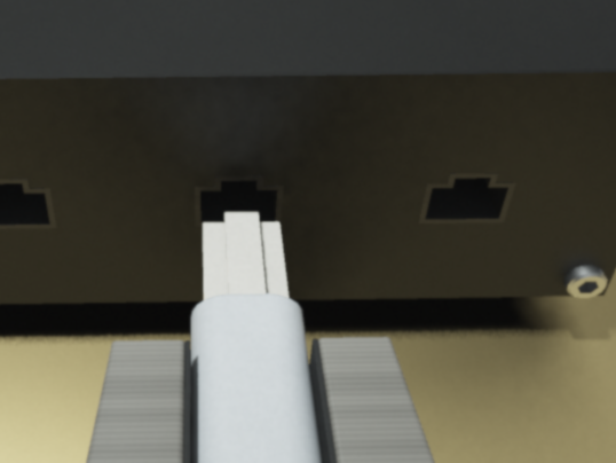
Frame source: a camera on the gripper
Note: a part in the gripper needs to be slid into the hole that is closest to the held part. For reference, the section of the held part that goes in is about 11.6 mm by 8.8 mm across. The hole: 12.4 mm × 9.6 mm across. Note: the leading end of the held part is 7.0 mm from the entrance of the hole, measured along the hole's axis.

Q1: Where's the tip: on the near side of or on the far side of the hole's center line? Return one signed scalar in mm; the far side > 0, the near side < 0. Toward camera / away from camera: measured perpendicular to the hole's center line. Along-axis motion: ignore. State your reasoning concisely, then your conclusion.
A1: Tip at (240, 235), hole at (238, 206)
Gap along the axis ≈ 7.0 mm
Pushed straight in, it lands at (238, 202)
Its miss has a component of 4.2 px to the near side
Scale that way ≈ 4.29 px/mm
Offset = 4.2 / 4.29 = 1.0 mm
Answer: -1.0
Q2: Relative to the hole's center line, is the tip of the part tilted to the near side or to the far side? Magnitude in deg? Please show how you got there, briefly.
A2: If it were straight, the part would be seen about 50° from end-on
It's seen about 50° from end-on
Its tail end leans 50 - 50 = 0°
Answer: 0 deg
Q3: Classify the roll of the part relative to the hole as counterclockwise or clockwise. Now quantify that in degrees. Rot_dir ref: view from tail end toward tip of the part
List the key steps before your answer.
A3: Across its tip, its midline runs from (203, 236) to (278, 235)
Matched to the hole, that would run from (203, 236) to (278, 235)
So it's rolled about 0°
Answer: 0 deg
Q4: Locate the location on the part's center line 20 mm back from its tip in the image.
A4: (248, 354)
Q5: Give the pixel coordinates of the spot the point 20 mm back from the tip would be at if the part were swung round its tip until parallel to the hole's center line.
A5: (248, 354)
